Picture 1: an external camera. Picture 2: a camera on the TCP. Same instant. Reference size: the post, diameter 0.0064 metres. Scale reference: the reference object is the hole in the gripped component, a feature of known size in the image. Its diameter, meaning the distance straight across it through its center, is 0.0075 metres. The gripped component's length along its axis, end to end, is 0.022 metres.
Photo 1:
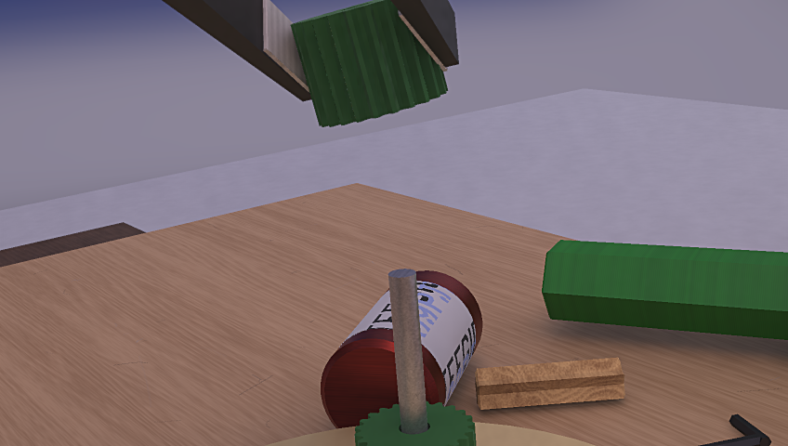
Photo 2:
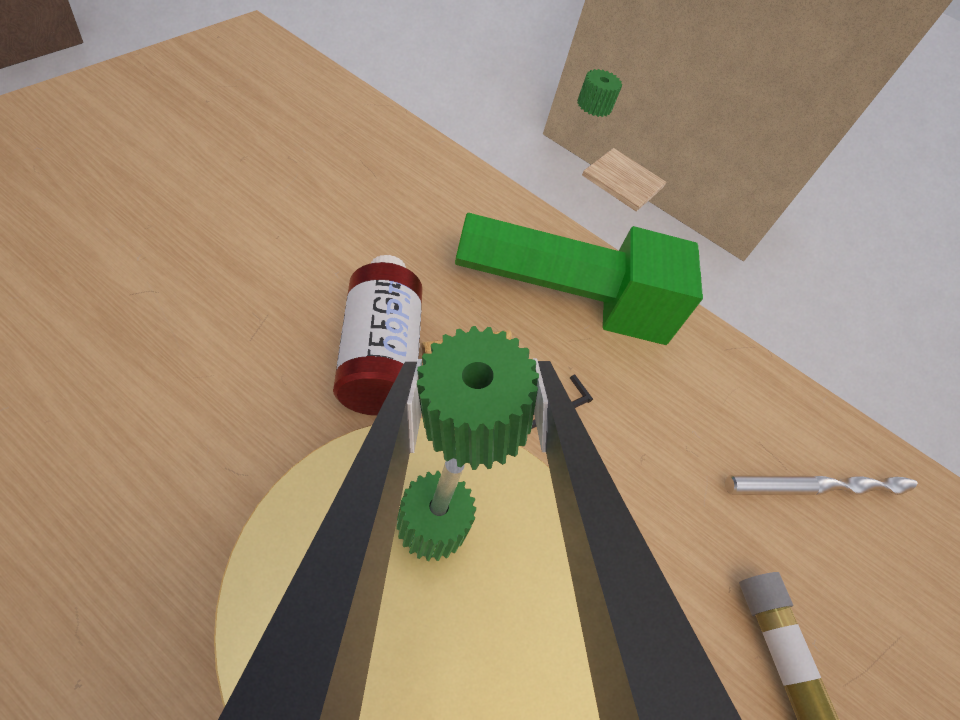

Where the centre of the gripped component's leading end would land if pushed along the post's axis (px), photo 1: (397, 279)
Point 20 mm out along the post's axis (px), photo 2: (465, 436)
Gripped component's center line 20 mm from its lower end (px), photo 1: (358, 16)

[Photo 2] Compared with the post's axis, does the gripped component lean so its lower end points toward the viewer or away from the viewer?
Away

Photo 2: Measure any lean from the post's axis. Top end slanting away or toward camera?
toward
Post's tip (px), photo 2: (454, 464)
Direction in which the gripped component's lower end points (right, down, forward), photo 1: [0.26, 0.94, 0.22]
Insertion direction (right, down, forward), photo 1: [0.08, 0.96, 0.27]
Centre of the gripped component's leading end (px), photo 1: (383, 107)

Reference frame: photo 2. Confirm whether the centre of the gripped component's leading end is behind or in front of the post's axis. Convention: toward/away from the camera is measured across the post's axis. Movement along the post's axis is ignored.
In front

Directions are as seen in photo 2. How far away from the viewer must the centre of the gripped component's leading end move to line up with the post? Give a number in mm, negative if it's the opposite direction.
4.1
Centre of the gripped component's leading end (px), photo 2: (477, 419)

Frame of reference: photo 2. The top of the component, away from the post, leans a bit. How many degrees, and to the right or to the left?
10° to the left

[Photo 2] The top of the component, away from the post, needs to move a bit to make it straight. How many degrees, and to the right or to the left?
10° to the right
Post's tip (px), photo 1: (402, 273)
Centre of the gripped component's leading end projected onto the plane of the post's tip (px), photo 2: (455, 477)
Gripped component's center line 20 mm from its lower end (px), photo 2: (477, 380)

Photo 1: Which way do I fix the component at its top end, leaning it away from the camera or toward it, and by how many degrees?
Toward the camera, 3°

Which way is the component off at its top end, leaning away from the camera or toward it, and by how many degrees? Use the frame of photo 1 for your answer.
Away from the camera, 3°
